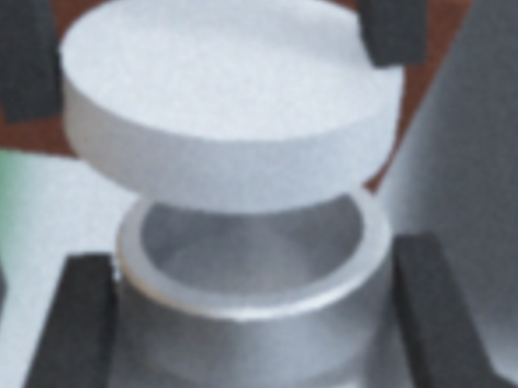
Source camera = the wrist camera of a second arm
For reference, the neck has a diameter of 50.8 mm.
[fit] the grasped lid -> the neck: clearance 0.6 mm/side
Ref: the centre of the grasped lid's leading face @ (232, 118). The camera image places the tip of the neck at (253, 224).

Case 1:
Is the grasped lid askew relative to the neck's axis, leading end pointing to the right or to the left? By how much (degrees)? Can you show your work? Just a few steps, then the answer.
Leading end at (232, 118)
10 mm back along its center line: (235, 67)
If it were straight, that would be at (229, 66)
The difference has a component of 5.6 px to the right
At about 6.0 px/mm, that's 5.6 / 6.0 = 0.9 mm
Its back end leans asin(0.9 / 10) = 5° that way, so its leading end points to the left
=> left, 5°
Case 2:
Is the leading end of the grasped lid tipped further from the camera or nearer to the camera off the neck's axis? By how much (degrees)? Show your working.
Leading end at (232, 118)
10 mm back along its center line: (235, 67)
If it were straight, that would be at (229, 66)
The difference has a component of 1.0 px nearer to the camera
At about 2.58 px/mm, that's 1.0 / 2.58 = 0.4 mm
Its back end leans asin(0.4 / 10) = 2° that way, so its leading end points further from the camera
=> further, 2°
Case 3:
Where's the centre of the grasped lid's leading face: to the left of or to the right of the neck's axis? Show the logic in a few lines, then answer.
Leading end at (232, 118), neck at (253, 224)
Gap along the axis ≈ 23.4 mm
Pushed straight on, it lands at (238, 229)
Its miss has a component of 15.0 px to the left
Scale that way ≈ 5.43 px/mm
Offset = 15.0 / 5.43 = 2.8 mm
=> left
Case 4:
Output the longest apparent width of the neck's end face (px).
264 px
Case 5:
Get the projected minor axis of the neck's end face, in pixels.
151 px
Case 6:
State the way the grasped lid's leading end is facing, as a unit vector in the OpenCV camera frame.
[-0.10, 0.86, 0.50]
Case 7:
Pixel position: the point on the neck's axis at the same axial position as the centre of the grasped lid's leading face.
(248, 113)
